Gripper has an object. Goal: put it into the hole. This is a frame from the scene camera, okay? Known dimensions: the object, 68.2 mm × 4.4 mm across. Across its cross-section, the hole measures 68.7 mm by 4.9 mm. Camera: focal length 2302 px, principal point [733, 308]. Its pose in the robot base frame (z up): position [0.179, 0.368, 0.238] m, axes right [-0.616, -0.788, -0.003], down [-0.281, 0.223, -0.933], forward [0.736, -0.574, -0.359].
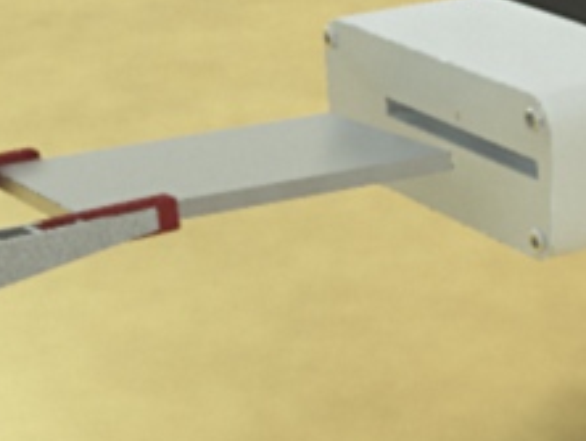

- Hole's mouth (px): [458, 137]
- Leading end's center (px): [388, 139]
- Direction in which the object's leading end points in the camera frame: [0.84, -0.19, 0.51]
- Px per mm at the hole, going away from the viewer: 2.1
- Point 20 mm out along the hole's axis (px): [385, 152]
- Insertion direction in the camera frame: [0.79, -0.22, 0.57]
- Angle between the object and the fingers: 5°
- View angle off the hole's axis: 61°
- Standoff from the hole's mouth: 14.5 mm
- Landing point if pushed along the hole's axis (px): [441, 128]
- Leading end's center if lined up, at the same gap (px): [405, 148]
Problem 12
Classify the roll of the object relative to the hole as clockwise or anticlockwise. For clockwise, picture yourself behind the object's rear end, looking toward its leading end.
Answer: Anticlockwise
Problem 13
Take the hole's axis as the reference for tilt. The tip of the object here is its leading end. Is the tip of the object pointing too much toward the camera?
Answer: Yes
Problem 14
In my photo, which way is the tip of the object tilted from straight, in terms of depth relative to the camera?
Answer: Toward the camera
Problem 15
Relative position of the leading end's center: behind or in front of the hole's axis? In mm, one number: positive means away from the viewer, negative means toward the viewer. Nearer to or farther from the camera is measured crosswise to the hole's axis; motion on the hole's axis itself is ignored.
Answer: +7.6
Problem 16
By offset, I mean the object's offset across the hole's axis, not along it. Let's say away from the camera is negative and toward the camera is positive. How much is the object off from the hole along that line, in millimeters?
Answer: -7.6 mm
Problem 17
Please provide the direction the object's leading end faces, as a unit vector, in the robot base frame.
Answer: [-0.08, -1.00, 0.00]
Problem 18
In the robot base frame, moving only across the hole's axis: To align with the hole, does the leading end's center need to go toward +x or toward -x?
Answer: -x
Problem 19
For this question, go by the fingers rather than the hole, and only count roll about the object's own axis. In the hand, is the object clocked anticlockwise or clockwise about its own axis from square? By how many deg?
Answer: 0°
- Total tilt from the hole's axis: 5°
